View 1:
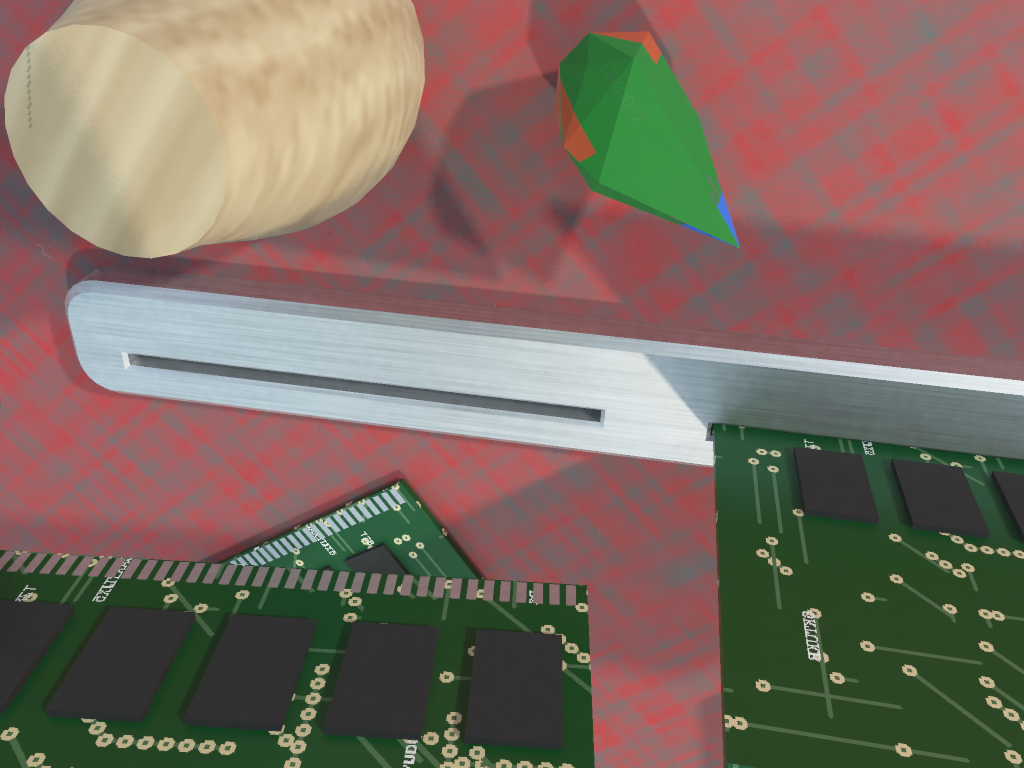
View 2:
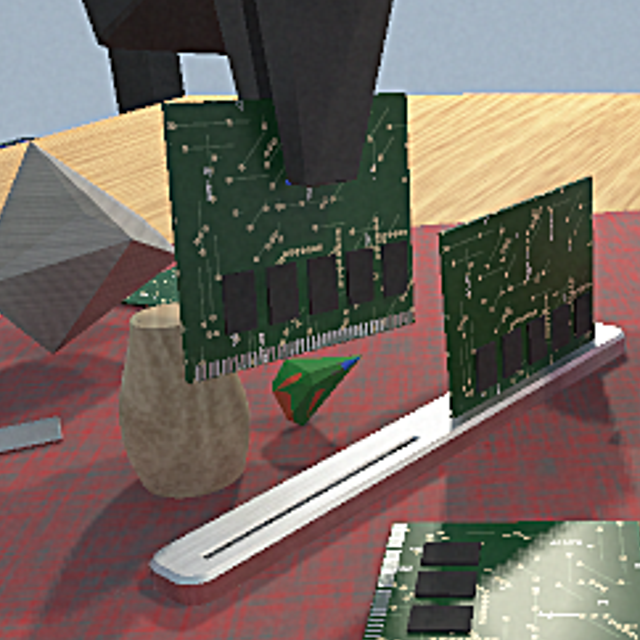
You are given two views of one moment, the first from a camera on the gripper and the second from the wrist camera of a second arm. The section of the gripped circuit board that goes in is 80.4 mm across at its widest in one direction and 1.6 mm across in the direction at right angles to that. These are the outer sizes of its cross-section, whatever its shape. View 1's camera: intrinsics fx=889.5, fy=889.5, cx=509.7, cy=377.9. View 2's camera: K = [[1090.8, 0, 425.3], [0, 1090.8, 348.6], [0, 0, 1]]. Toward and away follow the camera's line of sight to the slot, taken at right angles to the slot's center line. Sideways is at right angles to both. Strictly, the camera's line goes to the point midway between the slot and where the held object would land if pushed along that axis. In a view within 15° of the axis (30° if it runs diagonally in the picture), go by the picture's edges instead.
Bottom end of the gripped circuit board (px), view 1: (264, 569)
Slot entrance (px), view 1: (354, 388)
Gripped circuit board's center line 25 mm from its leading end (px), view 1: (191, 732)
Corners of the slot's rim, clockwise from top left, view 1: (131, 355), (593, 411), (592, 423), (134, 367)
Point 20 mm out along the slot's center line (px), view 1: (310, 459)
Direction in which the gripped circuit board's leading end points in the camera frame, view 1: [0.05, -0.46, 0.89]
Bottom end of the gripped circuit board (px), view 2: (311, 350)
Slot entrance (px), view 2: (319, 491)
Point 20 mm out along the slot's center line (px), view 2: (311, 427)
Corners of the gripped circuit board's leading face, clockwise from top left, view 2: (192, 382), (406, 323), (410, 324), (196, 383)
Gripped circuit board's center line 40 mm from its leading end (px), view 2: (302, 200)
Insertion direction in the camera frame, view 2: [0.07, 0.93, 0.37]
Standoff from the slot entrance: 42 mm
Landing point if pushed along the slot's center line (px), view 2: (327, 489)
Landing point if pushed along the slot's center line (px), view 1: (368, 395)

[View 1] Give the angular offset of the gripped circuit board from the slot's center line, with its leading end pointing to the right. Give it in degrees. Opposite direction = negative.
-4.6

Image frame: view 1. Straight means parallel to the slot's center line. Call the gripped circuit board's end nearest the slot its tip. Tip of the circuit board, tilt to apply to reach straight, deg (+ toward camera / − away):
6.5°

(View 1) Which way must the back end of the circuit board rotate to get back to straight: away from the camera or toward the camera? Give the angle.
Away from the camera, 6.5°

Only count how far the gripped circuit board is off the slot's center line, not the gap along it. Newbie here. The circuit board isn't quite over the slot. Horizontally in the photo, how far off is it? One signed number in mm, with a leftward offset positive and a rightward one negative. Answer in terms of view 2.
-2 mm
